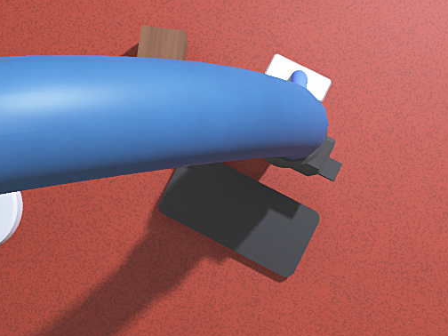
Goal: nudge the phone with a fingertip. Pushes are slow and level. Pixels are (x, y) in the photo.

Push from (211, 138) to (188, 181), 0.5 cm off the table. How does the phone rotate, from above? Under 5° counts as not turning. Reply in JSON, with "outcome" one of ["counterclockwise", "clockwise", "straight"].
{"outcome": "counterclockwise"}
